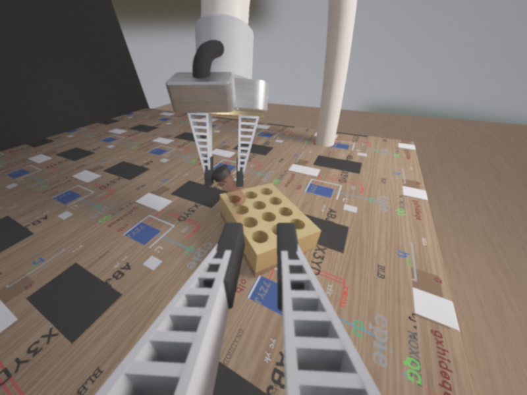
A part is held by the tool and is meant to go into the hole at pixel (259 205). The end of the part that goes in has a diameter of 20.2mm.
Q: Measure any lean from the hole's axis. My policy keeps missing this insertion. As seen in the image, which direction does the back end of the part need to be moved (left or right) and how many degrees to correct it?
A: Right, 30 degrees
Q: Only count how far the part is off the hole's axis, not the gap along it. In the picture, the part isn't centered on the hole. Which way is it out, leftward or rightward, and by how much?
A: Leftward, 27.5 mm
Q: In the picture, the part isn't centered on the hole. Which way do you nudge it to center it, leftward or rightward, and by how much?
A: Rightward, 27.5 mm
